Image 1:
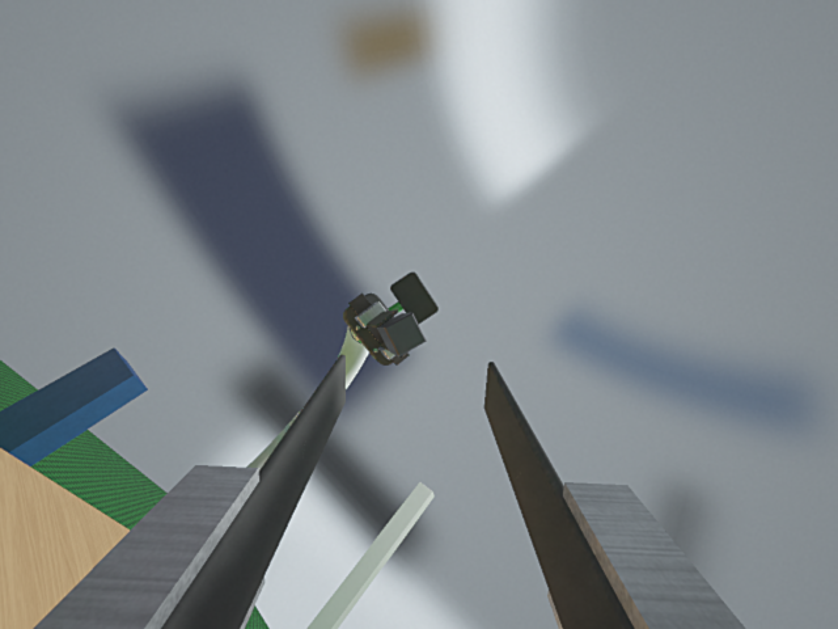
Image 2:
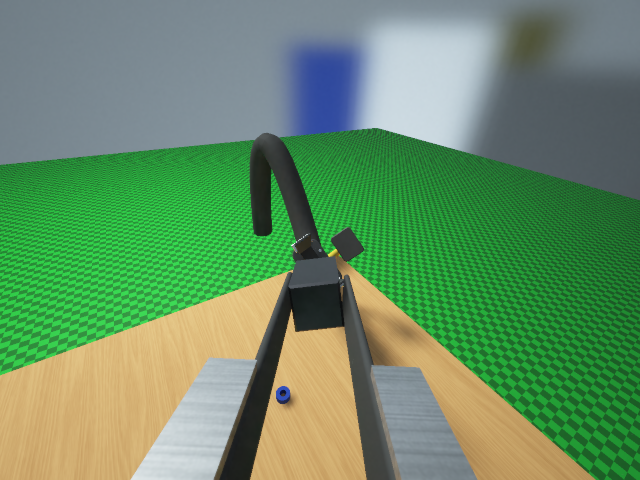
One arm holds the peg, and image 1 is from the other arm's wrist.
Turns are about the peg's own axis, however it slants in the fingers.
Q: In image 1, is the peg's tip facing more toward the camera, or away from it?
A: Toward
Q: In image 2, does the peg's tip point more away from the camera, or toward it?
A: Away
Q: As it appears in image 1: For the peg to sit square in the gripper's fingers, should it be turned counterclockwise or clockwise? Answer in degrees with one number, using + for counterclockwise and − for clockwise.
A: 10
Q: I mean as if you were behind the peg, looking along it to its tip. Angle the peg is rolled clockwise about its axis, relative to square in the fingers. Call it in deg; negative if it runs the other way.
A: -10
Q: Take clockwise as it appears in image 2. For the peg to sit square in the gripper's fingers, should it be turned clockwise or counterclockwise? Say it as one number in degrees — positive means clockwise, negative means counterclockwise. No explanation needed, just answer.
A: 10
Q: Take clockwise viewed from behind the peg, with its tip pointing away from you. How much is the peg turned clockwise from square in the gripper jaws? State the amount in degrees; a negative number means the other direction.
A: -10
